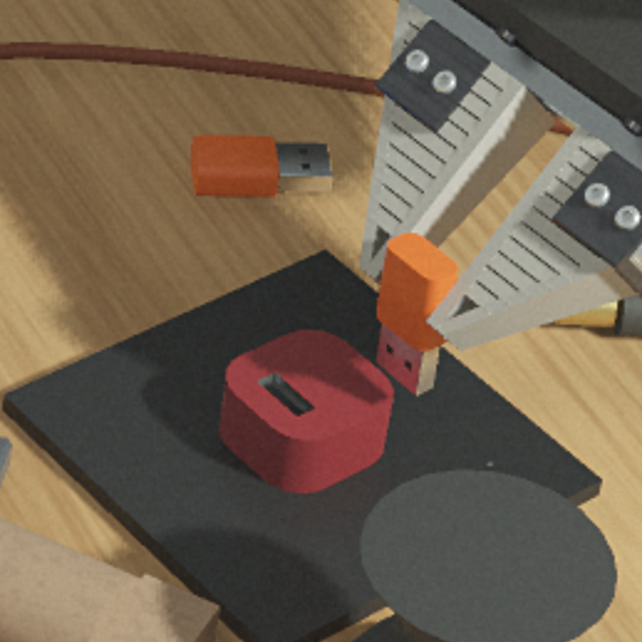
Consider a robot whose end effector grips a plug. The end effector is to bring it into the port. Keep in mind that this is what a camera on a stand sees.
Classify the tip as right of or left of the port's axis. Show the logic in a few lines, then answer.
Tip at (404, 375), port at (286, 394)
Gap along the axis ≈ 6.8 mm
Pushed straight in, it lands at (399, 401)
Its miss has a component of 112.8 px right
Scale that way ≈ 5.17 px/mm
Offset = 112.8 / 5.17 = 21.8 mm
So: right
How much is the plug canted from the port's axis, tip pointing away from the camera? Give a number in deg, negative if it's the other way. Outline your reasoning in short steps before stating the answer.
If it were straight, the plug would be seen about 49° from end-on
It's seen about 50° from end-on
Its rear end leans 50 - 49 = 1° away from the camera, so its tip points toward the camera
So: -1
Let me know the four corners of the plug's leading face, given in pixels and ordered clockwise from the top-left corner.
(375, 362), (392, 354), (433, 388), (416, 396)
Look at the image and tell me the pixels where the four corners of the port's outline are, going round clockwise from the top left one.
(256, 381), (275, 372), (316, 408), (297, 417)
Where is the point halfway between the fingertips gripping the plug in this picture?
(409, 308)
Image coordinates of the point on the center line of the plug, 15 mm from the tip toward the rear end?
(413, 316)
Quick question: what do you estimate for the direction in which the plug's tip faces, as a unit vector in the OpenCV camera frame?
[-0.03, 0.75, 0.66]
